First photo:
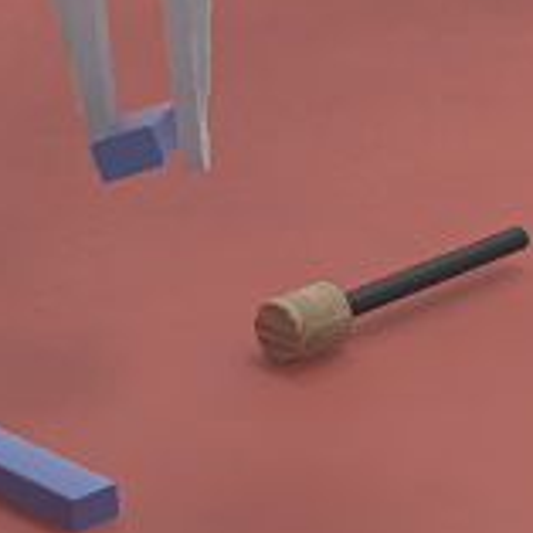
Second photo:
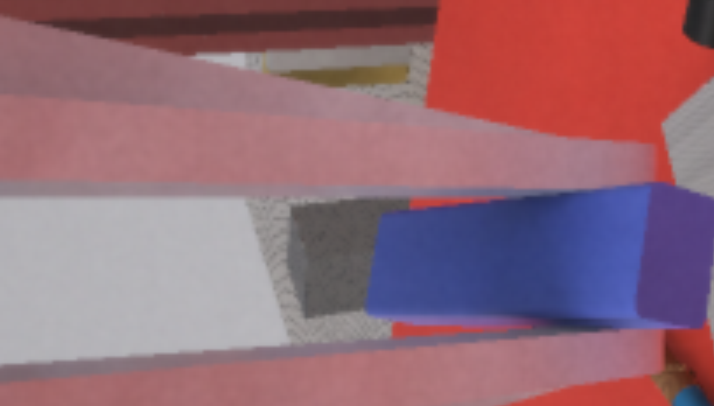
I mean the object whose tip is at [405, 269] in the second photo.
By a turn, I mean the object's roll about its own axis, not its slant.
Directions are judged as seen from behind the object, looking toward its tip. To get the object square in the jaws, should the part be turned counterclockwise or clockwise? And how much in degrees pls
Counterclockwise, 13°

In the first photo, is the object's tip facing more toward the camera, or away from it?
Toward

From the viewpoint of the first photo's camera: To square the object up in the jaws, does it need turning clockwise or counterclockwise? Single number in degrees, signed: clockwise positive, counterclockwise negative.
13

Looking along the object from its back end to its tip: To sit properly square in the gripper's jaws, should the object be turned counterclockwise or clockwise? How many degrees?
Counterclockwise, 13°

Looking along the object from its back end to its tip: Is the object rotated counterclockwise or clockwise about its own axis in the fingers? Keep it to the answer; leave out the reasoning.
Clockwise
